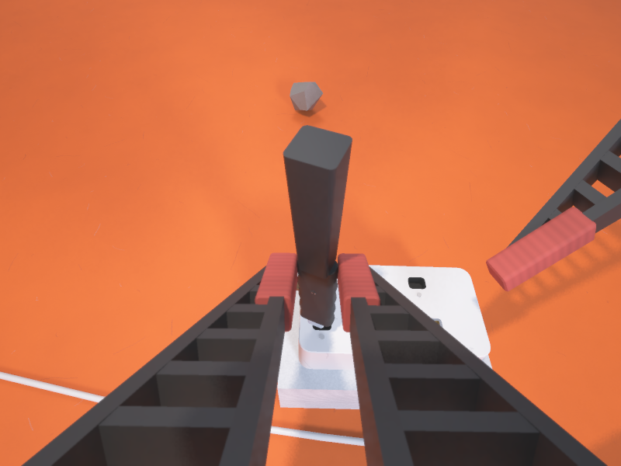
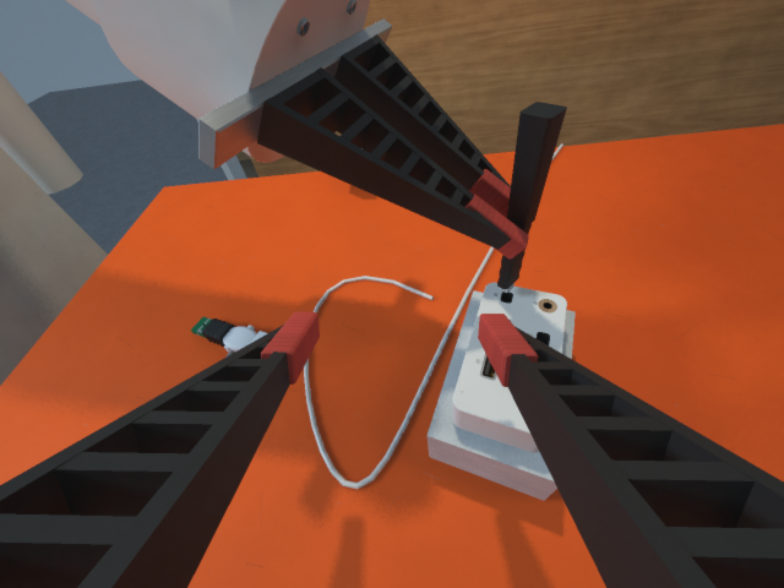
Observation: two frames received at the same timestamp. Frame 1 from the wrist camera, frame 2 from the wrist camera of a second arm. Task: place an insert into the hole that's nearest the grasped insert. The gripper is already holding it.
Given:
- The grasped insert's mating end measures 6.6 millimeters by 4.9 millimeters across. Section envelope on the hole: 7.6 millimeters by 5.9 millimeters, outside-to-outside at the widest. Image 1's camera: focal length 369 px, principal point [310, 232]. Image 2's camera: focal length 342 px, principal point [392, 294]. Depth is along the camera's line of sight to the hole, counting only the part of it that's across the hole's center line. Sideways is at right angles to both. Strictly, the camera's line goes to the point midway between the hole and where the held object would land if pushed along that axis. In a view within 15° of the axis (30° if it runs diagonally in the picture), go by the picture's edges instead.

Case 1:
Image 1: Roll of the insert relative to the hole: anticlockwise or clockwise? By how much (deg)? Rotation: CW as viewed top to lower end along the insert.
Clockwise, 23°

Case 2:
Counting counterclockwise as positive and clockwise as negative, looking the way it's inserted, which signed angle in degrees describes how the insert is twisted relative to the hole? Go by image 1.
-23°

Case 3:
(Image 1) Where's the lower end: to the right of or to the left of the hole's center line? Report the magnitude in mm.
Left, 2 mm

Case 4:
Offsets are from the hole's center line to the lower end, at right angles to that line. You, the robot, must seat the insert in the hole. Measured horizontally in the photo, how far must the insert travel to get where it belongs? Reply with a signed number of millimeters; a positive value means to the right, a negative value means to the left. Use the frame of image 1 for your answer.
+2 mm

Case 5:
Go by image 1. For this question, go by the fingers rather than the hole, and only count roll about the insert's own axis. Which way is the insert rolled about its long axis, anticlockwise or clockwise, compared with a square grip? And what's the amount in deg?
Clockwise, 23°

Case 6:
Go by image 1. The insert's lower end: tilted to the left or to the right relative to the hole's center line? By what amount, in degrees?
Right, 2°

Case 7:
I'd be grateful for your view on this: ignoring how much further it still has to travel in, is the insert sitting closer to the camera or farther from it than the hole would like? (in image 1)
closer

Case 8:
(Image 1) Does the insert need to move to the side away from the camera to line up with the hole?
Yes
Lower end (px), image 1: [317, 320]
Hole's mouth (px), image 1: [322, 323]
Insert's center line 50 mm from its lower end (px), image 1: [317, 245]
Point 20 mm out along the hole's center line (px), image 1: [324, 299]
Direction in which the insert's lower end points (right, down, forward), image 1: [0.01, 0.61, 0.79]
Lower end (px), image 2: [506, 287]
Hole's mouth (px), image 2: [506, 297]
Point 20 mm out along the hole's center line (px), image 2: [512, 269]
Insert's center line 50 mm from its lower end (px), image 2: [524, 202]
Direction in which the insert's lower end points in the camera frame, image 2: [0.10, 0.68, 0.72]
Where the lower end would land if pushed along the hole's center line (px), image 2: [505, 293]
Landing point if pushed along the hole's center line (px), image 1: [316, 325]

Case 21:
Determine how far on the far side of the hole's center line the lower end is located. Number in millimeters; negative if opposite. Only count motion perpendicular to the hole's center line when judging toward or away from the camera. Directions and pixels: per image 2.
2

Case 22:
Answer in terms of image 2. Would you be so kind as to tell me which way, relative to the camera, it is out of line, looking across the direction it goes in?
Away from the camera
